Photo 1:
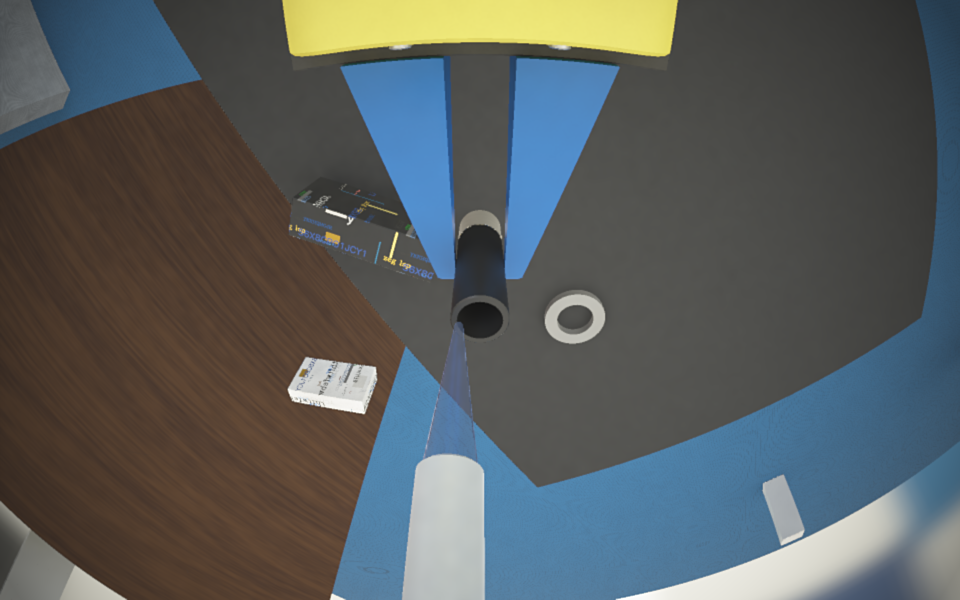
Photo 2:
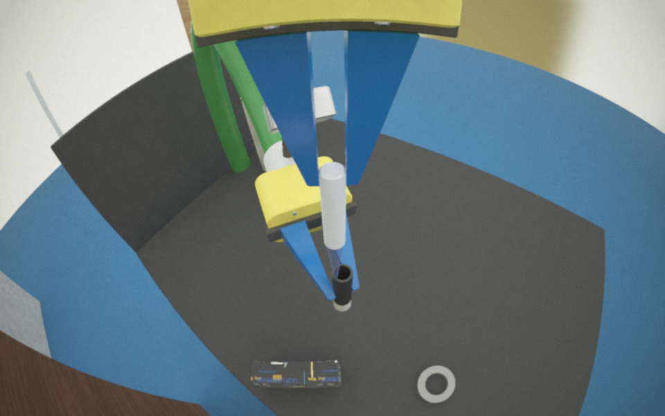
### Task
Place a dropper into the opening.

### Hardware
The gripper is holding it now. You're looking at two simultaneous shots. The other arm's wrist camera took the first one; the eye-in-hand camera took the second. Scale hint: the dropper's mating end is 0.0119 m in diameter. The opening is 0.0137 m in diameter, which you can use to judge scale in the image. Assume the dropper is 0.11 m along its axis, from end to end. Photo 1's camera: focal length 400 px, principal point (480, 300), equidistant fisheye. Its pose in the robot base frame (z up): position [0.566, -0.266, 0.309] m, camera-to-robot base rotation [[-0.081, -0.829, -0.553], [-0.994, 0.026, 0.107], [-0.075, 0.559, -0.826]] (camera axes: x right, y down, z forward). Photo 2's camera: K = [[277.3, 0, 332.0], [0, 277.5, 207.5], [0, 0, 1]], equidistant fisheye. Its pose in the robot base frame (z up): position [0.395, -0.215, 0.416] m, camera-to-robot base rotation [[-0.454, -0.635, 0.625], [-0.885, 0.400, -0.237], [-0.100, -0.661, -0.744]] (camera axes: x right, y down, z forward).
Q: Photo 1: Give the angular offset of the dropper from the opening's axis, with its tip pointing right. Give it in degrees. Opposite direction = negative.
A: 0
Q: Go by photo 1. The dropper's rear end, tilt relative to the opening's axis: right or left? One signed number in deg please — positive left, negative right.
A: 0
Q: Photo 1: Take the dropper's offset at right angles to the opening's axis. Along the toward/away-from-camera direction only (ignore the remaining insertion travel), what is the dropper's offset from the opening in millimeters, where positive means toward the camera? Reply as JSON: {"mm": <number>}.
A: {"mm": -1.7}
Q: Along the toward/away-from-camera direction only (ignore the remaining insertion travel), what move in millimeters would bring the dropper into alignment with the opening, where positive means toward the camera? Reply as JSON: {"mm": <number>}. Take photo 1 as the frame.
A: {"mm": 1.7}
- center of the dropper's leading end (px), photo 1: (458, 325)
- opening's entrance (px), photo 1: (479, 320)
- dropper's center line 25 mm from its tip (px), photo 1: (454, 387)
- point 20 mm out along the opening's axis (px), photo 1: (479, 368)
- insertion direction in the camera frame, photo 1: [0.00, -0.57, 0.82]
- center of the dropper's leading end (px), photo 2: (336, 276)
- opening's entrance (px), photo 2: (342, 272)
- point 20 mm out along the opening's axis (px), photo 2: (342, 259)
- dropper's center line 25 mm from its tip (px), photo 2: (335, 260)
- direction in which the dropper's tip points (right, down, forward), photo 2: [0.03, 0.68, 0.73]
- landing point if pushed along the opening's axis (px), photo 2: (336, 276)
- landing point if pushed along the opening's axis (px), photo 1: (458, 324)
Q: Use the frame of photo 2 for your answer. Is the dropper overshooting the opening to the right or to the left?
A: left
